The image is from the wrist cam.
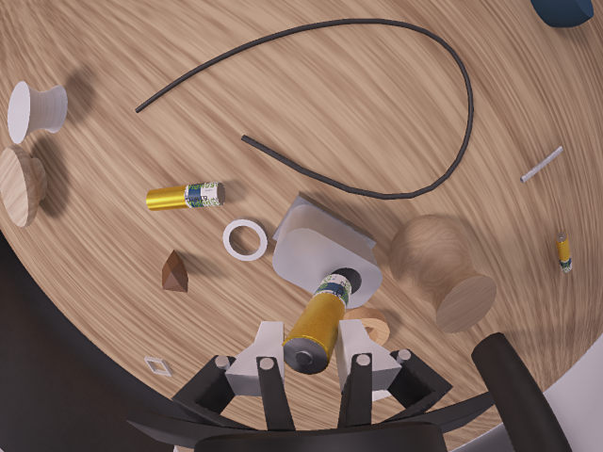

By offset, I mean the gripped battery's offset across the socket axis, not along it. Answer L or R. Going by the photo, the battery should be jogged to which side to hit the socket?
R

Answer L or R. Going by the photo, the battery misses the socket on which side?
L

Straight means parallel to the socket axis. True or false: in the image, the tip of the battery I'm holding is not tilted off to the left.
True

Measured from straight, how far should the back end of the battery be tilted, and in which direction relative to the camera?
15.5°, away from the camera

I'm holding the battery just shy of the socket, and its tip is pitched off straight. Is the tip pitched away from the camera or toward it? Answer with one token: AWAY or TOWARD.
AWAY
